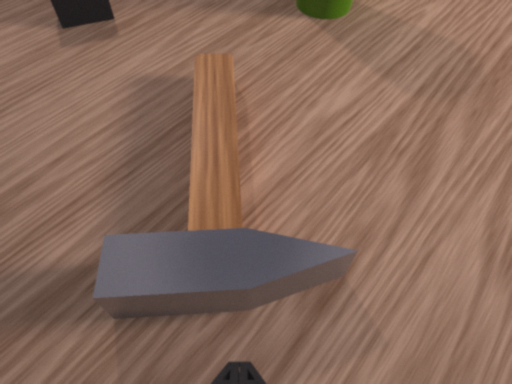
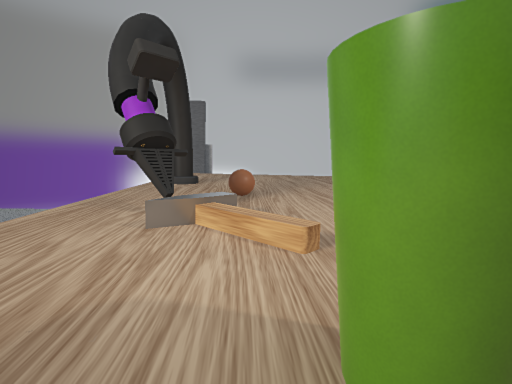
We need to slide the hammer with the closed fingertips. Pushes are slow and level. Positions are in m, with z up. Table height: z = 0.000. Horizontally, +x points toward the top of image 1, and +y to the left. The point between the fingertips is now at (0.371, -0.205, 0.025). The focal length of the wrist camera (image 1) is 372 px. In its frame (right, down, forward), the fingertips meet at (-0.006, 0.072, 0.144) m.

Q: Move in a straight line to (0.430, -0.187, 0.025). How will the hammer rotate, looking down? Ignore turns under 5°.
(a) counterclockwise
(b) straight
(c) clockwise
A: b

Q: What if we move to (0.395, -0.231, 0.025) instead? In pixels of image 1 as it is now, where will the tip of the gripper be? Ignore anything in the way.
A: (303, 313)
